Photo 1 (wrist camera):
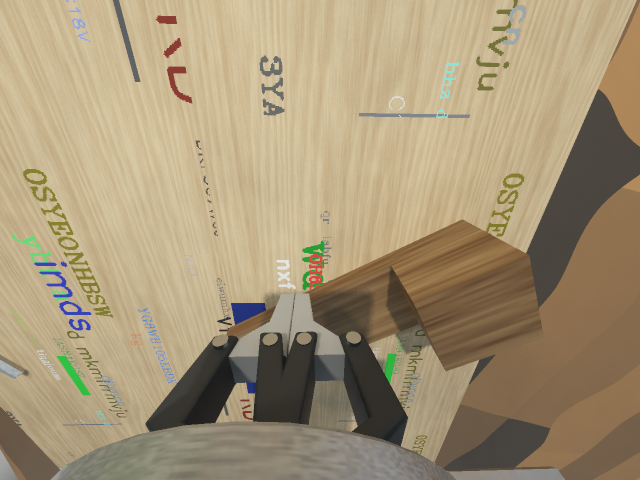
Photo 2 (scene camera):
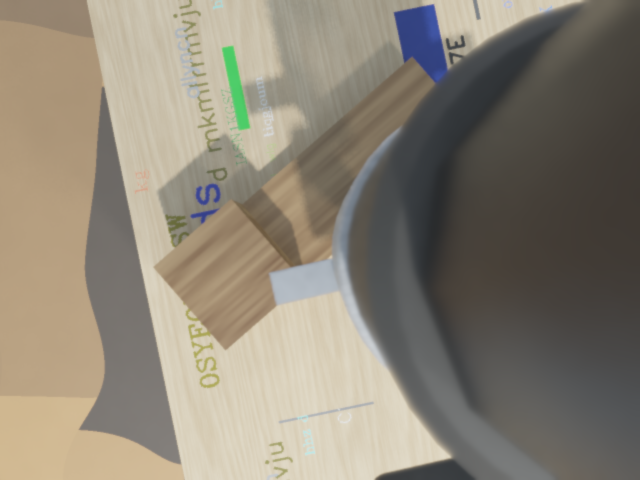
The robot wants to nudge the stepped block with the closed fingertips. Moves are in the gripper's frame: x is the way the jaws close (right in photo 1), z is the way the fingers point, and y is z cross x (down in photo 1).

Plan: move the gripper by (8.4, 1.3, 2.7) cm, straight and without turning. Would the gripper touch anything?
Yes.

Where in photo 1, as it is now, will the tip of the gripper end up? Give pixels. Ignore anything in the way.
(449, 287)

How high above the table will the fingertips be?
0.9 cm
